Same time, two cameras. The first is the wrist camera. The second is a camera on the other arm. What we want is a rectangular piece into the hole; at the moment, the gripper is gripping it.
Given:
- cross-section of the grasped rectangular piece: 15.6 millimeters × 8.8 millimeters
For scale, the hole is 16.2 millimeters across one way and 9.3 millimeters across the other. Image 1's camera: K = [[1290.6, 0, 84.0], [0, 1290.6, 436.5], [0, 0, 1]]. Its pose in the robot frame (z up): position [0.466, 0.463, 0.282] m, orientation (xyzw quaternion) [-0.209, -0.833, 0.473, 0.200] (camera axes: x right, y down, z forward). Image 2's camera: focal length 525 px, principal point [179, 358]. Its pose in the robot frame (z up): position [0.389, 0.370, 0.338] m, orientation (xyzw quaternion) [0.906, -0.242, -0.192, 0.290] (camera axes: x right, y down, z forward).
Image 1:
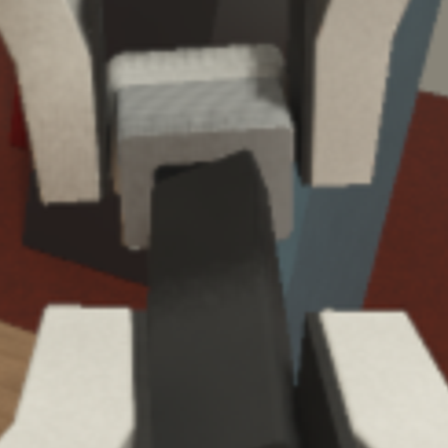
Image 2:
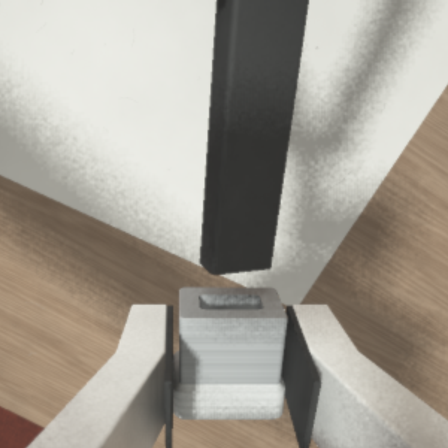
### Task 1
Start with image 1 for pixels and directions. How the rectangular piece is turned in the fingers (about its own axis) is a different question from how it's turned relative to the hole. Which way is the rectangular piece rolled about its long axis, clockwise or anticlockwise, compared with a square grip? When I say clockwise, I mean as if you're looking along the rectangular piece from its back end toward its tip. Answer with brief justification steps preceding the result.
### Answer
Across its tip, its midline runs from [159, 211] to [261, 173]
Square in the fingers, that would run from [155, 191] to [264, 194]
So it's rolled about 25° anticlockwise
Answer: Anticlockwise
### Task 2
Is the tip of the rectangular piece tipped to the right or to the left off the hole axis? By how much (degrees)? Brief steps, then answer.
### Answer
Tip at [209, 192]
50 mm back along its center line: [220, 381]
If it were straight, that would be at [238, 393]
The difference has a component of 15.9 px to the left
At about 8.87 px/mm, that's 15.9 / 8.87 = 1.8 mm
Its back end leans asin(1.8 / 50) = 2° that way, so its tip points to the right
Answer: 2° right
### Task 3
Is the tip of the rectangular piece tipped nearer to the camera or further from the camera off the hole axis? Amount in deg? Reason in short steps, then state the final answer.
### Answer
Tip at [209, 192]
50 mm back along its center line: [220, 381]
If it were straight, that would be at [238, 393]
The difference has a component of 13.9 px nearer to the camera
At about 7.17 px/mm, that's 13.9 / 7.17 = 1.9 mm
Its back end leans asin(1.9 / 50) = 2° that way, so its tip points further from the camera
Answer: 2° further
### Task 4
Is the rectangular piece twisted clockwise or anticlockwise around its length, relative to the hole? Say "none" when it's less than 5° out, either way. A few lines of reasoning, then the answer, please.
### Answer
Across its tip, its midline runs from [159, 211] to [261, 173]
Matched to the hole, that would run from [155, 195] to [264, 190]
So it's rolled about 20° anticlockwise
Answer: Anticlockwise
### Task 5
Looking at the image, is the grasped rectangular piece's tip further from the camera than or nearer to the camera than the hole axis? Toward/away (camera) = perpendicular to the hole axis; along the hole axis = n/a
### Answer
Nearer
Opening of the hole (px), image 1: [206, 189]
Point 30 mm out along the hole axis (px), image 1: [219, 289]
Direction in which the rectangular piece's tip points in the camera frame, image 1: [0.06, -0.58, 0.81]
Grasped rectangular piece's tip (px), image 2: [235, 265]
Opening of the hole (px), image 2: [230, 301]
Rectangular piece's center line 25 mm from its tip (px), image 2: [246, 154]
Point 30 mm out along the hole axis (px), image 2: [236, 181]
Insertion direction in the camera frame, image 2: [0.00, 0.86, 0.50]
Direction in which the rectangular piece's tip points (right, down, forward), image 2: [-0.04, 0.85, 0.53]
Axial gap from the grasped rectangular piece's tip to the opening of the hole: 11.9 mm
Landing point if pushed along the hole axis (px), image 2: [232, 310]
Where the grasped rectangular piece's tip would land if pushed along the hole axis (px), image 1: [204, 157]
